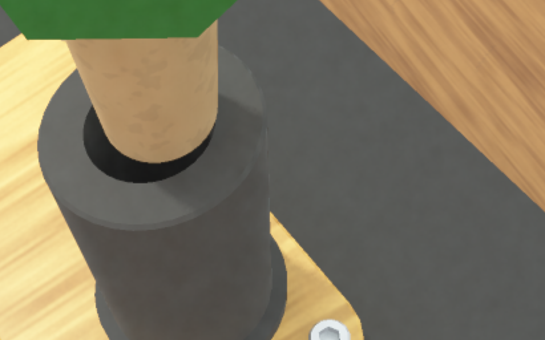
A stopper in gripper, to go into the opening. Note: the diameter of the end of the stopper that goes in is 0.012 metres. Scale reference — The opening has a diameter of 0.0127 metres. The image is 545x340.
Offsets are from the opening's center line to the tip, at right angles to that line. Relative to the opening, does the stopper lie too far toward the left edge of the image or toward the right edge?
It lies too far toward the right edge.
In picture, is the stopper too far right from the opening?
Yes
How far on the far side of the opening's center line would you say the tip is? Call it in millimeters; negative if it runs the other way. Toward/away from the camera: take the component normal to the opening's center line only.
0
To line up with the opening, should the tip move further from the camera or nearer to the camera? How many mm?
0 mm
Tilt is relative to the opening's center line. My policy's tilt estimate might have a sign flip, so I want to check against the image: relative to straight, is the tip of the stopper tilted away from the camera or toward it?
The tip is tilted away from the camera.
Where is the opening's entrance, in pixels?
[148, 125]
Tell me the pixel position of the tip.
[158, 109]
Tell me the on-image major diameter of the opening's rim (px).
135
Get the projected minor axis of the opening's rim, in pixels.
109
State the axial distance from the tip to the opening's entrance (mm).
2
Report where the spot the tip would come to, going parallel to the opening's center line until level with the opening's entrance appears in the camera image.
[162, 124]
